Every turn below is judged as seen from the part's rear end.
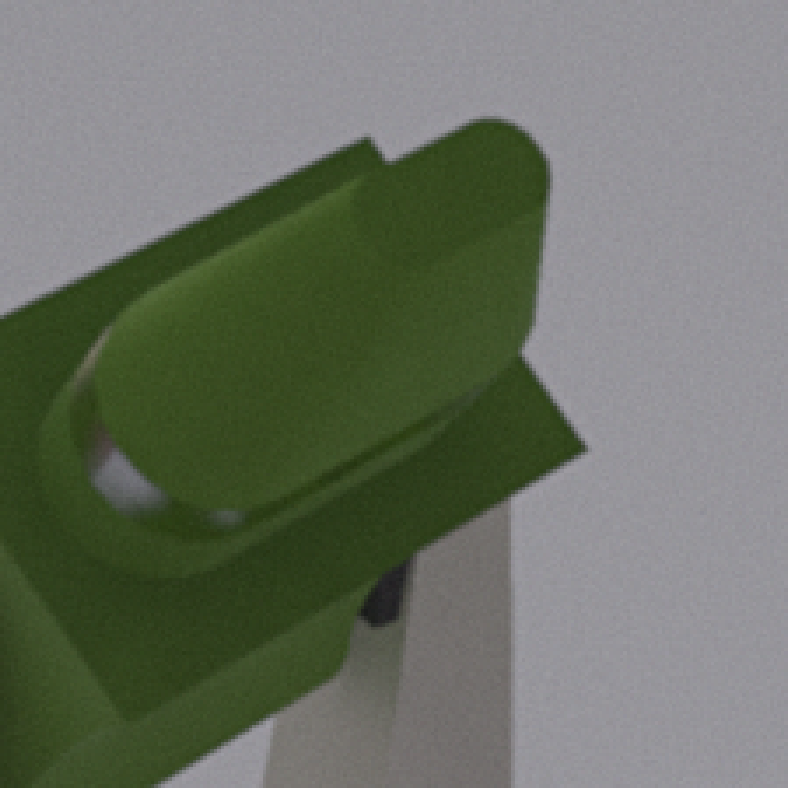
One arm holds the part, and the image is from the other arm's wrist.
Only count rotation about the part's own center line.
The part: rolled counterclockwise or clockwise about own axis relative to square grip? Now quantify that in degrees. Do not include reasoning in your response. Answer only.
8° clockwise
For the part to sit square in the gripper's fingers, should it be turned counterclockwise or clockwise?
Counterclockwise
